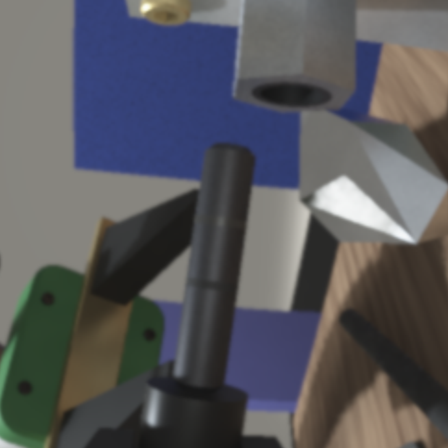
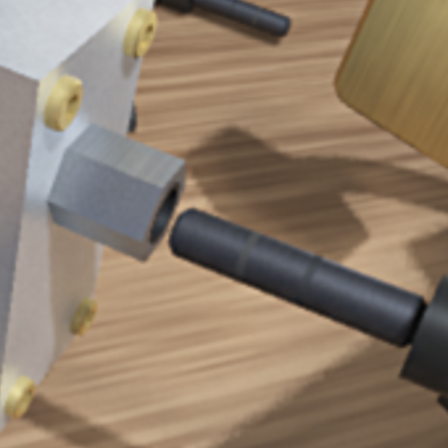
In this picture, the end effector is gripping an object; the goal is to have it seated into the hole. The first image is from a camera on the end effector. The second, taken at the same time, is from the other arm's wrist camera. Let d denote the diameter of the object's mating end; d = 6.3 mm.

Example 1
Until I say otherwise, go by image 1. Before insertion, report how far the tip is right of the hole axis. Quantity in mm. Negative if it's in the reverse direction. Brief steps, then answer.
Tip at (231, 146), hole at (291, 95)
Gap along the axis ≈ 4.4 mm
Pushed straight in, it lands at (234, 112)
Its miss has a component of 55.5 px left
Scale that way ≈ 8.47 px/mm
Offset = 55.5 / 8.47 = 6.6 mm
Final answer: -6.6
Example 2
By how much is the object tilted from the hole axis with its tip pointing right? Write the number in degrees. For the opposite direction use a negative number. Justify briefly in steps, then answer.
Tip at (231, 146)
30 mm back along its center line: (197, 388)
If it were straight, that would be at (211, 391)
The difference has a component of 13.9 px left
At about 8.34 px/mm, that's 13.9 / 8.34 = 1.7 mm
Its rear end leans asin(1.7 / 30) = 3° that way, so its tip points right
Final answer: 3
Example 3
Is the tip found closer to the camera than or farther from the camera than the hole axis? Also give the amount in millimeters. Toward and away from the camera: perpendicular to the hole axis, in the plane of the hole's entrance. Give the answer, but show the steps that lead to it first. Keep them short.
Image 1: tip at (231, 146), hole at (291, 95)
Image 2: tip at (176, 228), hole at (164, 212)
Let g be the gap along the axis, d the offset away from image 1's camera, and s the offset to the right in image 1
s ≈ -6.6 mm
In image 1 it looks 6.8 mm out along the axis: 0.95 g + 0.3 d + 0.02 s = 6.8
In image 2 it looks 1.2 mm across the axis (down is positive): 0.68 d + 0.73 s = 1.2
Solving: g = 4.5 mm, d = 8.8 mm
Final answer: 8.8 mm farther
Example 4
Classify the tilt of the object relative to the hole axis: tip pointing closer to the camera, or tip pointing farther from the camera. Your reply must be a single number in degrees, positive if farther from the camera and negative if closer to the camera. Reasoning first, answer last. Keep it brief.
Tip at (231, 146)
30 mm back along its center line: (197, 388)
If it were straight, that would be at (211, 391)
The difference has a component of 1.0 px farther from the camera
At about 1.59 px/mm, that's 1.0 / 1.59 = 0.6 mm
Its rear end leans asin(0.6 / 30) = 1° that way, so its tip points closer to the camera
Final answer: -1
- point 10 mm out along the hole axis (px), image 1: (286, 184)
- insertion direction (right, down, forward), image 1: [0.08, -0.97, 0.23]
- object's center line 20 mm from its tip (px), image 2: (334, 291)
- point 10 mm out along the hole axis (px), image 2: (234, 242)
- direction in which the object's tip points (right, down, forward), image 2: [-0.86, -0.38, 0.33]
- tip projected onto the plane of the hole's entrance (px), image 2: (143, 214)
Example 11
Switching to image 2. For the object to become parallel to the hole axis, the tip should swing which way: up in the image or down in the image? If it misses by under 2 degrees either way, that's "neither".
neither
